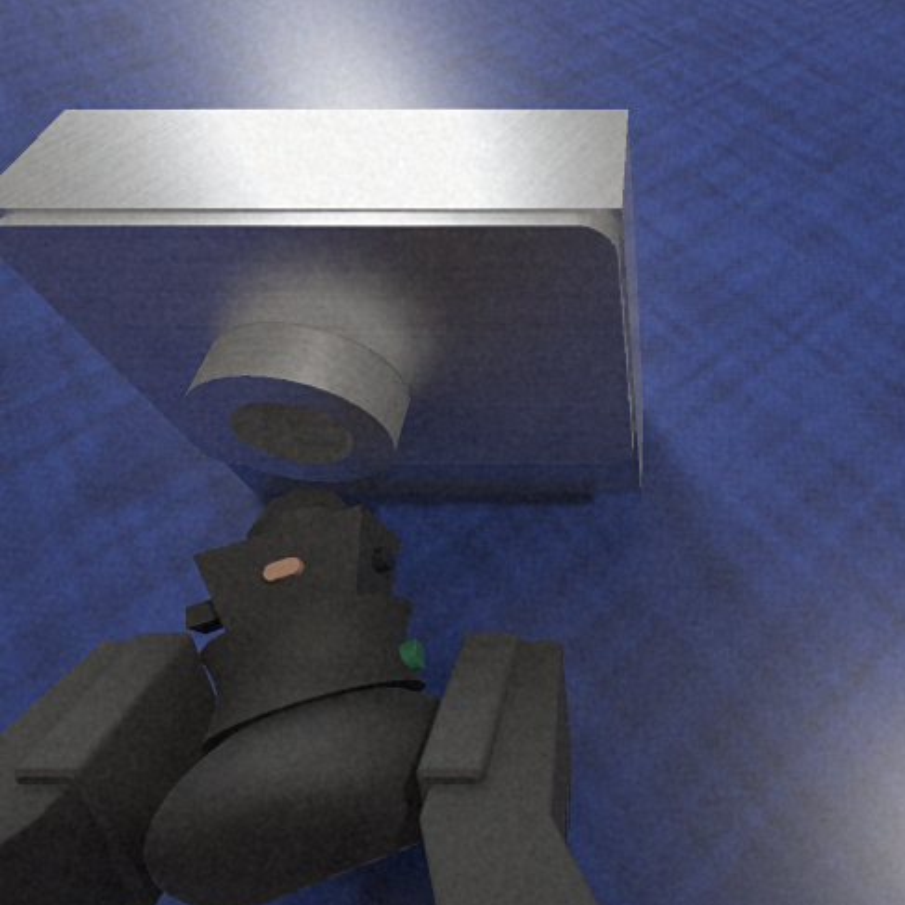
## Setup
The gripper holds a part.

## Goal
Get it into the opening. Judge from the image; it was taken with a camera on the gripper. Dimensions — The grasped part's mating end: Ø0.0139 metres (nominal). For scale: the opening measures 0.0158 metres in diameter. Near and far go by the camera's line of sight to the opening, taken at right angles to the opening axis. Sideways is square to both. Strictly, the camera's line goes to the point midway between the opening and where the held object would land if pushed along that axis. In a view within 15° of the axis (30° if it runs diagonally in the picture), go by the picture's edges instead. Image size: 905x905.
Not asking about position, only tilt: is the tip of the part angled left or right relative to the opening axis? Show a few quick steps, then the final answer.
Tip at x=302, y=503
30 mm back along its center line: x=322, y=732
If it were straight, that would be at x=215, y=744
The difference has a component of 99.2 px right
At about 9.41 px/mm, that's 99.2 / 9.41 = 10.5 mm
Its tail end leans asin(10.5 / 30) = 20° that way, so its tip points left
Final answer: Left
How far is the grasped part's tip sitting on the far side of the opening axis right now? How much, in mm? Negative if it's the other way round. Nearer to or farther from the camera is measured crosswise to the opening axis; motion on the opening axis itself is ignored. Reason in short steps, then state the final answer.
Tip at x=302, y=503, opening at x=293, y=434
Gap along the axis ≈ 6.8 mm
Pushed straight in, it lands at x=318, y=461
Its miss has a component of 19.3 px away from the camera
Scale that way ≈ 3.36 px/mm
Offset = 19.3 / 3.36 = 5.7 mm
Final answer: 5.7
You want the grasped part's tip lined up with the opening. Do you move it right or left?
Left
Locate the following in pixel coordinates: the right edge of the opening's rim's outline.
x=352, y=450
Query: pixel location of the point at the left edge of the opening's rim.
x=229, y=418
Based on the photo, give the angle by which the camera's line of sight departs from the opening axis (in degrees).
62
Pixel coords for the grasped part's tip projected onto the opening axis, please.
x=275, y=478
